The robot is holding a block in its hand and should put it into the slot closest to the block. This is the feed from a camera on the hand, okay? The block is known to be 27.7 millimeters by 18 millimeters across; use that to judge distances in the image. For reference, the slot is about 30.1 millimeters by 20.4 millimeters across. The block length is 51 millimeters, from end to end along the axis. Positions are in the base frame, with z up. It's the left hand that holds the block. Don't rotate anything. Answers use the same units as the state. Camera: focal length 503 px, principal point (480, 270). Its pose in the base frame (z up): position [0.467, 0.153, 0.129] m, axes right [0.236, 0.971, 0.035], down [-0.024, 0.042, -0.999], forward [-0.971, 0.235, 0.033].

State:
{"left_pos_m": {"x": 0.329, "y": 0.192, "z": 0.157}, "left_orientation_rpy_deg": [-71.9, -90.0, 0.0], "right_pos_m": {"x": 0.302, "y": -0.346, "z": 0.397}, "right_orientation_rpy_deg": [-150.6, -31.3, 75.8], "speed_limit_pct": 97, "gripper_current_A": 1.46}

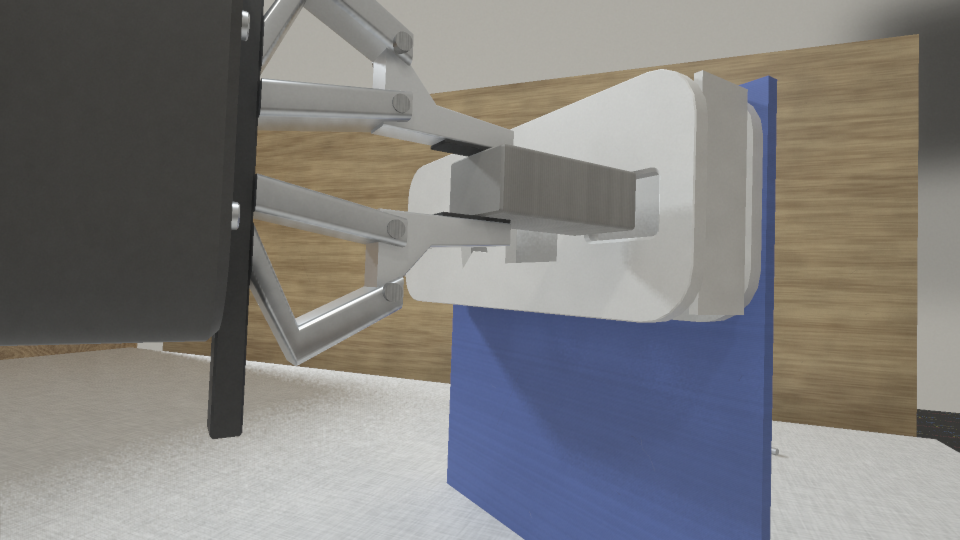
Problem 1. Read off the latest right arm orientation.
[-150.6, -31.3, 75.8]
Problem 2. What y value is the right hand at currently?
-0.346
